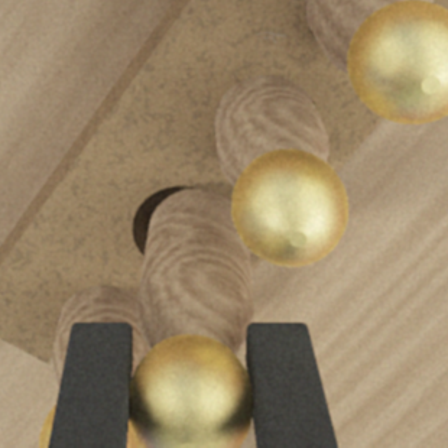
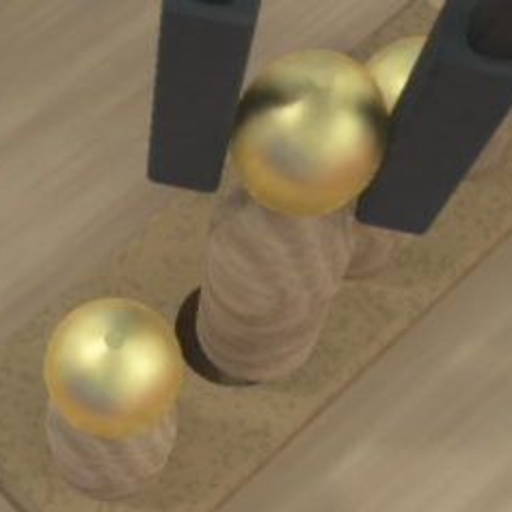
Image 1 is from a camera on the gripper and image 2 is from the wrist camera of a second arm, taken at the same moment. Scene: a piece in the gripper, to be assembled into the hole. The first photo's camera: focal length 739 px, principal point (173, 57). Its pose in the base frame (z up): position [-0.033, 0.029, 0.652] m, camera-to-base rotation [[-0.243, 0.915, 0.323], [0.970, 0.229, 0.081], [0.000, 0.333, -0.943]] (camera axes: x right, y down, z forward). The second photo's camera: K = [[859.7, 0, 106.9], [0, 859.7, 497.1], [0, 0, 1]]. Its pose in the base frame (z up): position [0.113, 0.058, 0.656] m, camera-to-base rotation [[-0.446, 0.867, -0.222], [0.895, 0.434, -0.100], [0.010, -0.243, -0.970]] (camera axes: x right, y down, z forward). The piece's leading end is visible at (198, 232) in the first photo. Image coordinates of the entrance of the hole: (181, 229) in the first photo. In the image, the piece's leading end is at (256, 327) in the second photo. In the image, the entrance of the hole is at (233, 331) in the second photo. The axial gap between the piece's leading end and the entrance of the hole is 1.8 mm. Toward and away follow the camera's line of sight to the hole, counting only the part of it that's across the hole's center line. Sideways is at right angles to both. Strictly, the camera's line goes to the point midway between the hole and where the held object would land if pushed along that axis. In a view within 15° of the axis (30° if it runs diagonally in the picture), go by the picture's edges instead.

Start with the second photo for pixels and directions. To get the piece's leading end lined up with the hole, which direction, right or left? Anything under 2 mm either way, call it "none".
Left
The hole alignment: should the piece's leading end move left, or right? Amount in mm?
Left, 3 mm
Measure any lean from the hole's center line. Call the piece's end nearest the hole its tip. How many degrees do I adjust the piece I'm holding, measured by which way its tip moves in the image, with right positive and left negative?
-4°
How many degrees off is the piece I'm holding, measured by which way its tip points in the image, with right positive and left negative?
4°
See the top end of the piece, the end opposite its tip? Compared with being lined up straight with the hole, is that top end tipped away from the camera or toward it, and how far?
Away from the camera, 2 degrees.
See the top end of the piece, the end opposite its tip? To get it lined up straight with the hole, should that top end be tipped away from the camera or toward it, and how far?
Toward the camera, 2 degrees.
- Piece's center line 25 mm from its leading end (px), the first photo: (194, 309)
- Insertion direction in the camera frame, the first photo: [0.00, -0.33, 0.94]
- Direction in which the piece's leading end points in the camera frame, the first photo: [0.06, -0.29, 0.95]
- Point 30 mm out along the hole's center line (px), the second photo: (267, 235)
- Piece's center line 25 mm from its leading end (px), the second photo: (279, 240)
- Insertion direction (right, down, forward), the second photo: [-0.01, 0.24, 0.97]
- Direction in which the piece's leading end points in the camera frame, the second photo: [0.04, 0.29, 0.96]
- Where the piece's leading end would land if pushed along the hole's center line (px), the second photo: (254, 332)
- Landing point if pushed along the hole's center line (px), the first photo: (198, 227)
